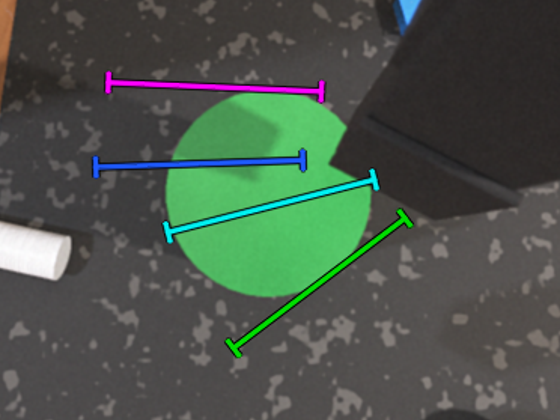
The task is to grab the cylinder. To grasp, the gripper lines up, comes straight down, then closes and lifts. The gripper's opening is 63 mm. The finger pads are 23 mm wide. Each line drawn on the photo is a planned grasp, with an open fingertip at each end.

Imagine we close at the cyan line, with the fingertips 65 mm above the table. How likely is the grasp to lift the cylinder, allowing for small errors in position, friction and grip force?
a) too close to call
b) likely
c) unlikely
b
